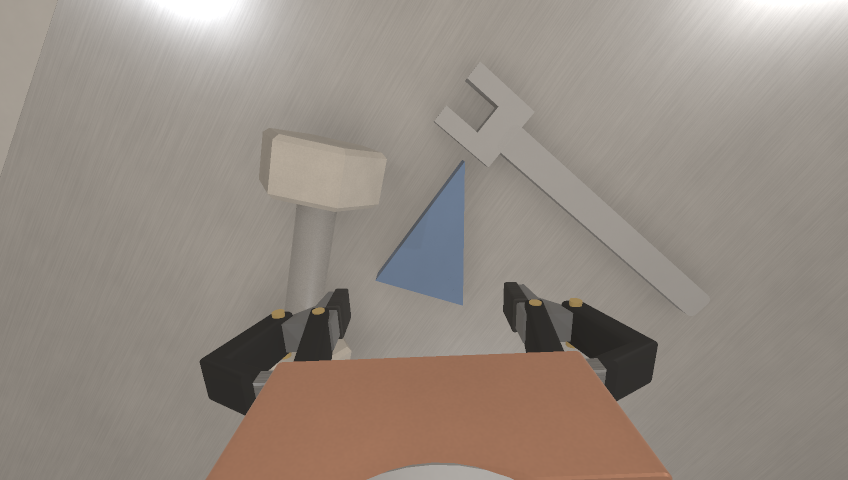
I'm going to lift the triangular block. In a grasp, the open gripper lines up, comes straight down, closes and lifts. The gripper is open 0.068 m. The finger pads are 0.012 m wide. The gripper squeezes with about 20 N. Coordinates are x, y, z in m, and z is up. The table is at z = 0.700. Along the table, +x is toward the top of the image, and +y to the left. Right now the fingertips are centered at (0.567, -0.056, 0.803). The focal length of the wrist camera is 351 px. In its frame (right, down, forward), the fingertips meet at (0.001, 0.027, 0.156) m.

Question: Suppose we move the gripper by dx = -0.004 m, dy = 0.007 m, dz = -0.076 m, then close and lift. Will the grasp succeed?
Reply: No.

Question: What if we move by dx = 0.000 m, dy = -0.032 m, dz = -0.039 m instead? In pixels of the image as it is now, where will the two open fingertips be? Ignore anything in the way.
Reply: (421, 270) and (544, 265)

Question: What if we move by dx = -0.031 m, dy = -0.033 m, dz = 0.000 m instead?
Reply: (423, 362) and (568, 356)

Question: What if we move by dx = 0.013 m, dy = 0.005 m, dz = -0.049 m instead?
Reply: (357, 243) and (476, 238)

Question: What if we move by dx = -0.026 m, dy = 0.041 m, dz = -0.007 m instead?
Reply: (270, 345) and (411, 340)
